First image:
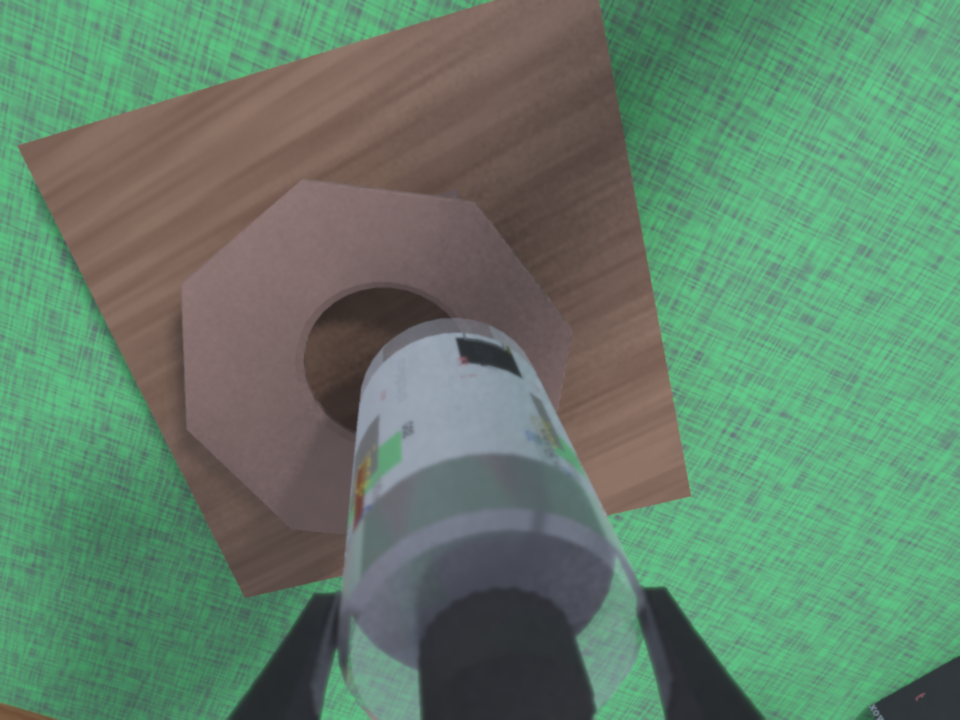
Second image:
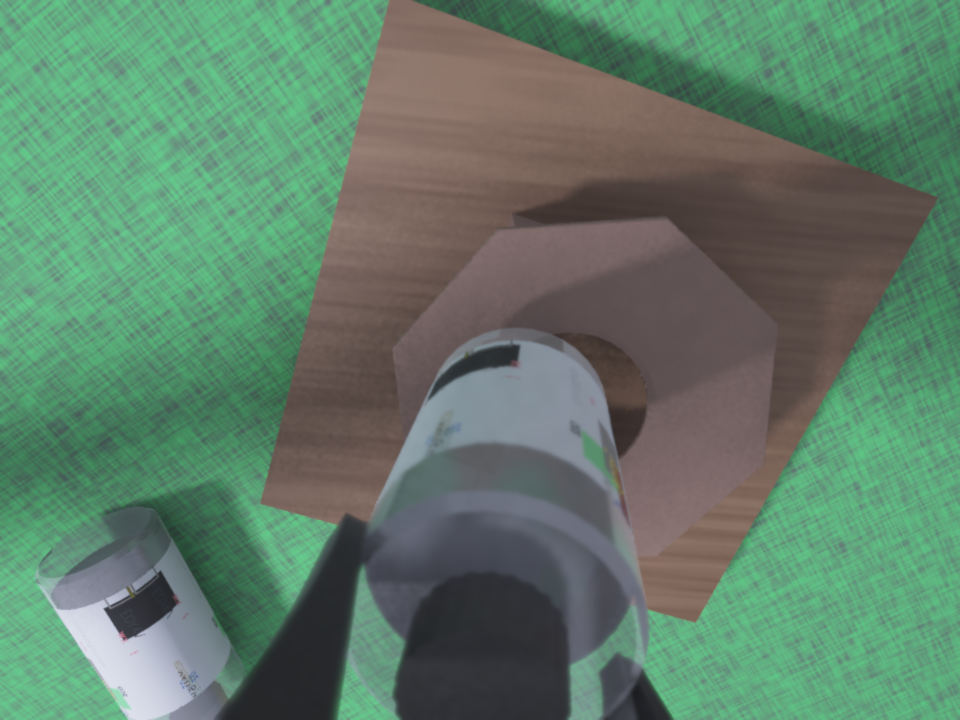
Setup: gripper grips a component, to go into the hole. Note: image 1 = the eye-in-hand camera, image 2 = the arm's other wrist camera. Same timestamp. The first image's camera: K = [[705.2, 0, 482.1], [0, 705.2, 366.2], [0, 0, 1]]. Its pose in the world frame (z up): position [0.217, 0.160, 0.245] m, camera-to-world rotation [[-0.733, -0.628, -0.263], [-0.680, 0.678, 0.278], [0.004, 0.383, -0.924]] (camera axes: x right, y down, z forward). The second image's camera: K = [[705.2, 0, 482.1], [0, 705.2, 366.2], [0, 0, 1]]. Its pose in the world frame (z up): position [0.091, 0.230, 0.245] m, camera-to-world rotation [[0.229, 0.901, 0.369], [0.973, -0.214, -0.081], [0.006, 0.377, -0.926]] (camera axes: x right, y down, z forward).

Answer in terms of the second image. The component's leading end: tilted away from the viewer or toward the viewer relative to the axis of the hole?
away
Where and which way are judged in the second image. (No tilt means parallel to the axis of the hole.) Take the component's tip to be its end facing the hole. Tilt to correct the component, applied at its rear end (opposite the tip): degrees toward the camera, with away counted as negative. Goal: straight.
-5°
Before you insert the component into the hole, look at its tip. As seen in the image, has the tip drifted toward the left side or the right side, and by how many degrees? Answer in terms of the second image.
The right side, 5 degrees
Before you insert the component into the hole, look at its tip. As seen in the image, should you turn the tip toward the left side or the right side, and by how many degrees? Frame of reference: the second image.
The left side, 5 degrees
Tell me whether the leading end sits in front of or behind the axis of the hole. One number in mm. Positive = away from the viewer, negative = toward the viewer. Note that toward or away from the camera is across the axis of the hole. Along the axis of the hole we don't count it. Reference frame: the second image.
-13
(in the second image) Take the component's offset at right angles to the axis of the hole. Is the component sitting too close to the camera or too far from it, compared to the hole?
Too close
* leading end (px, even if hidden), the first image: [450, 400]
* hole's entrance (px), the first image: [386, 370]
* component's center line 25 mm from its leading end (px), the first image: [458, 447]
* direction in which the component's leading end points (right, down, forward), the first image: [-0.12, -0.38, 0.92]
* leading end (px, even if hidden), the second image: [517, 410]
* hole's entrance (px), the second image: [567, 411]
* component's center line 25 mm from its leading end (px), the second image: [512, 453]
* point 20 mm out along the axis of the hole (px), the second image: [576, 445]
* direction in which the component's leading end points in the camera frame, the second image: [0.09, -0.32, 0.94]
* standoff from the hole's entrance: 20 mm
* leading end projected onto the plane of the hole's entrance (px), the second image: [513, 379]
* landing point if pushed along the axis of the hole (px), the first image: [452, 369]
